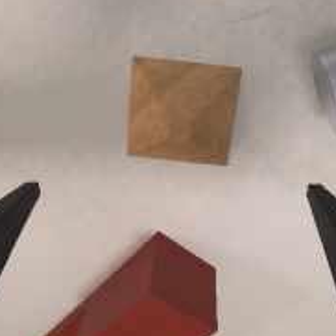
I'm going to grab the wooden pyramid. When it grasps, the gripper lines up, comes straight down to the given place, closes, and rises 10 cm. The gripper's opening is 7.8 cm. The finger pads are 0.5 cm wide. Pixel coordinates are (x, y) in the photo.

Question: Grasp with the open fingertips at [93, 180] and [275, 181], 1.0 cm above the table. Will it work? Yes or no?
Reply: No
